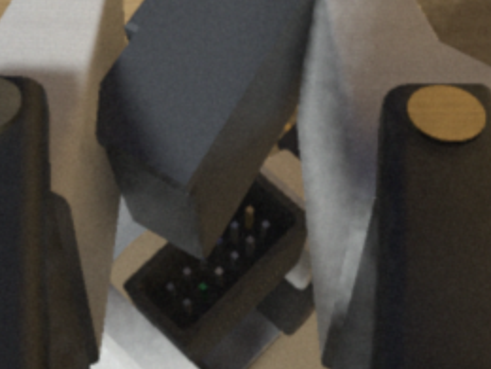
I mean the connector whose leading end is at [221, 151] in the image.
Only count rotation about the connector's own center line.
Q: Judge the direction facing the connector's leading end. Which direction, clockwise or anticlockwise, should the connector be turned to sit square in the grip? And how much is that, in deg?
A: clockwise, 29°
